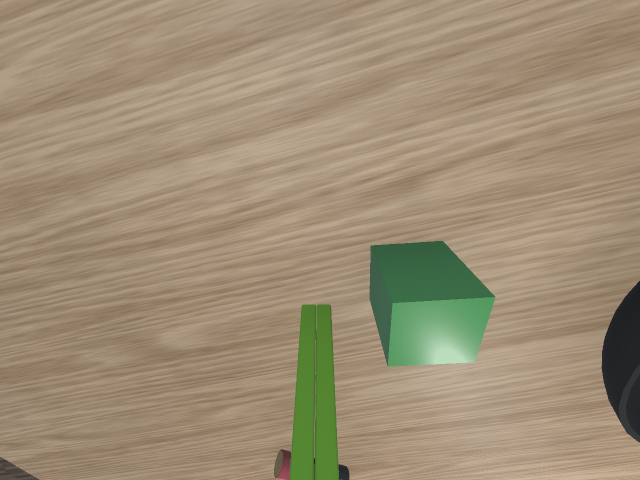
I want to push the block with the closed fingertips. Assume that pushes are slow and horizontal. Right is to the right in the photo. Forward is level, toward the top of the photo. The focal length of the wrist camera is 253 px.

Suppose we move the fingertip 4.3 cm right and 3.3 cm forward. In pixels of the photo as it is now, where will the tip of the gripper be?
[410, 260]

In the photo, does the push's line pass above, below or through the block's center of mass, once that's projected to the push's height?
Above it

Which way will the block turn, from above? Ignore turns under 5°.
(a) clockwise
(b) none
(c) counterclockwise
a
